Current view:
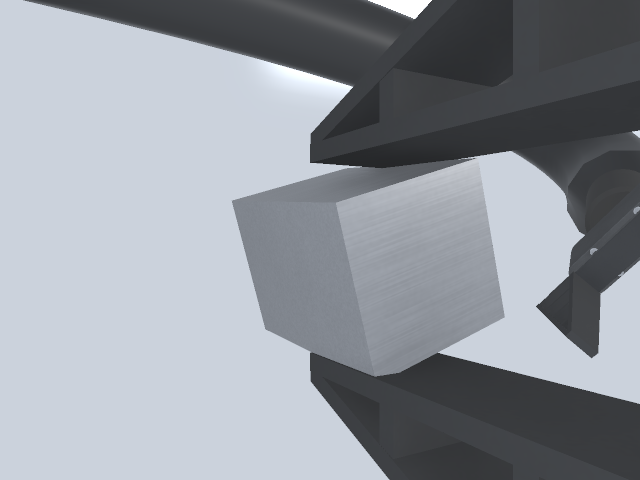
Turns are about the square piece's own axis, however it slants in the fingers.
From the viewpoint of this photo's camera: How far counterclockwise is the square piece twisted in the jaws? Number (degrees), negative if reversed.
16.8

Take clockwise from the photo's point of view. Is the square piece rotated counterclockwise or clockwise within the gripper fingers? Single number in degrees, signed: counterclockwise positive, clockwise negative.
16.8
